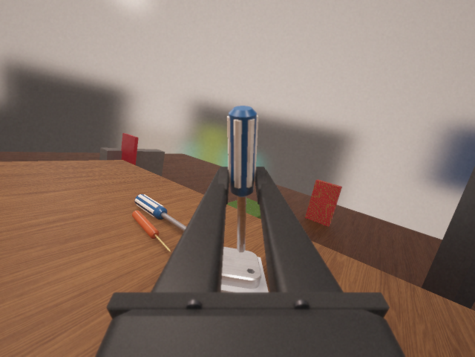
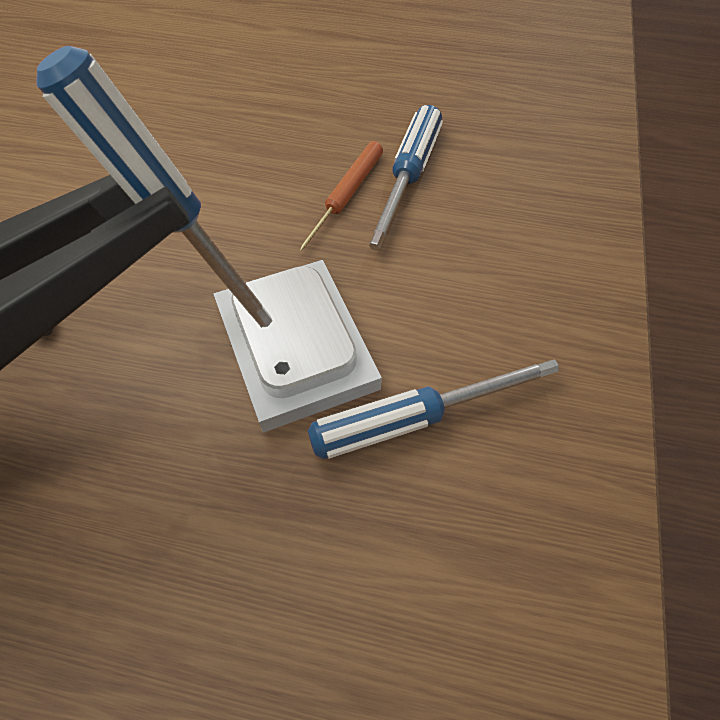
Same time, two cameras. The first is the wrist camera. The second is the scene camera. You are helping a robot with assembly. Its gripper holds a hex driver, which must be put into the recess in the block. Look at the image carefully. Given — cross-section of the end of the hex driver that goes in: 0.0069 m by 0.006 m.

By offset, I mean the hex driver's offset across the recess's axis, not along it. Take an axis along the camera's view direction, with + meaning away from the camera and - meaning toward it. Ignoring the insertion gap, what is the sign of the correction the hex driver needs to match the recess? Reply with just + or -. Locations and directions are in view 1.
+
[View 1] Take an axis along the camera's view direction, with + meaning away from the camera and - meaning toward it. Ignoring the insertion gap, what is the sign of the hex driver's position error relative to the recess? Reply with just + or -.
-
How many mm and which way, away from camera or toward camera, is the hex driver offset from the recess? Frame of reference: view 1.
3.2 mm toward the camera.
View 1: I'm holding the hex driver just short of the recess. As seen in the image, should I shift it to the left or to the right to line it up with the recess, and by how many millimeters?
To the right, 12.5 mm
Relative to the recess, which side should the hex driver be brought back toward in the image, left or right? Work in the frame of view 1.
Right
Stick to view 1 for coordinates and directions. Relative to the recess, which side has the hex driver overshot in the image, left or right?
Left
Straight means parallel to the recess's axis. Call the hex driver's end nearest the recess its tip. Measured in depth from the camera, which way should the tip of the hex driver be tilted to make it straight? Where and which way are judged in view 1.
Toward the camera
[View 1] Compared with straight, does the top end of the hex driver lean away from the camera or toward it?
toward
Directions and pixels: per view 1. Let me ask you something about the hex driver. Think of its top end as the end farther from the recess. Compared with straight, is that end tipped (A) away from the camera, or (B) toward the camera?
B
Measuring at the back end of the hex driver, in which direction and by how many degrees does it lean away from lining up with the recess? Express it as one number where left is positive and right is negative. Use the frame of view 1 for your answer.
+8°
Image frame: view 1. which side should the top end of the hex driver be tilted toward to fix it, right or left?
right
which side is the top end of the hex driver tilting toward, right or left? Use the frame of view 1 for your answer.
left
